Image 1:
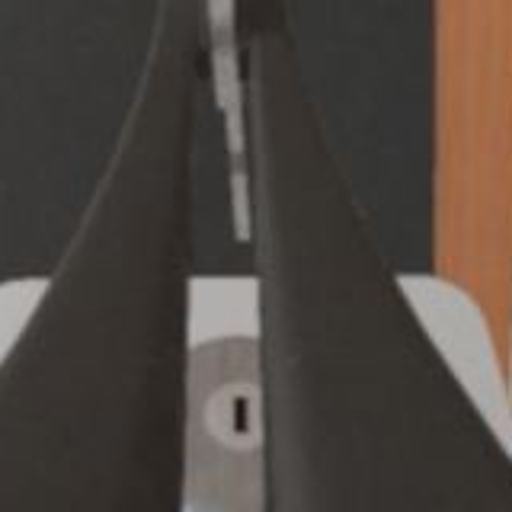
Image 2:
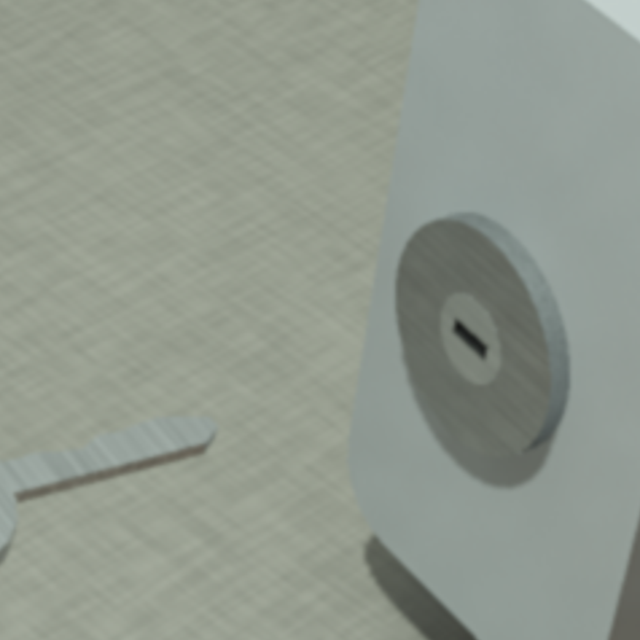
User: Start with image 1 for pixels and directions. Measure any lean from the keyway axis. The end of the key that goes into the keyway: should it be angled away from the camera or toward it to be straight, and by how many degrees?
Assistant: Toward the camera, 3°

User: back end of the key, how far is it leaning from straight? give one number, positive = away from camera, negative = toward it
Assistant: -3°

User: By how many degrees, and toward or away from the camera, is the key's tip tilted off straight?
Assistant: 3 degrees, away from the camera.

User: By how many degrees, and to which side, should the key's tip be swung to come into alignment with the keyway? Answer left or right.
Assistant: 4 degrees, left

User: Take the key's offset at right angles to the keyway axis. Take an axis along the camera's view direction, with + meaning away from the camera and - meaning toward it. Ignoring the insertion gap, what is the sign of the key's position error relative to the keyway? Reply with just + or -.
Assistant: -
